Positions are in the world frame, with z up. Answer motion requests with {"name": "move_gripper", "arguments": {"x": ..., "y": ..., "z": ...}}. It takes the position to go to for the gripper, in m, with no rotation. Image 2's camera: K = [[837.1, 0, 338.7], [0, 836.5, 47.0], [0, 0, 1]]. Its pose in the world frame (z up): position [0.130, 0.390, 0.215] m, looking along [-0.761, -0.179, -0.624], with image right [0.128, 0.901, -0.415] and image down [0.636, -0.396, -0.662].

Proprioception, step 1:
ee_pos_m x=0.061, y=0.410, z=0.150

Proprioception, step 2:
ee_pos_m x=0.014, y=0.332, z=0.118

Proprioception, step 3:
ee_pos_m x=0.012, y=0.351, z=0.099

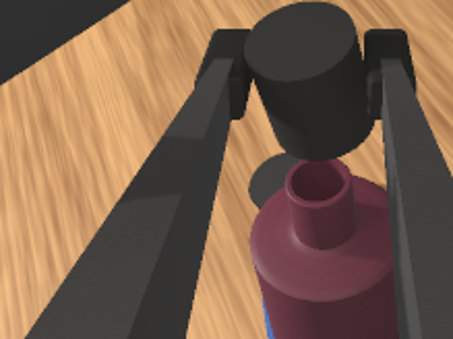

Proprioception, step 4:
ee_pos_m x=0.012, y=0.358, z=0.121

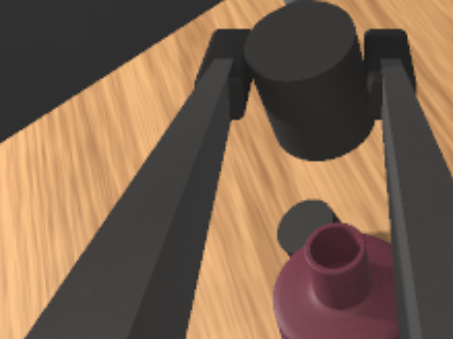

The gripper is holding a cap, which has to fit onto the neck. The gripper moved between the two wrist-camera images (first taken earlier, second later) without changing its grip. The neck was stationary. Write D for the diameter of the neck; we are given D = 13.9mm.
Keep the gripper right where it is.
{"name": "move_gripper", "arguments": {"x": 0.012, "y": 0.358, "z": 0.121}}
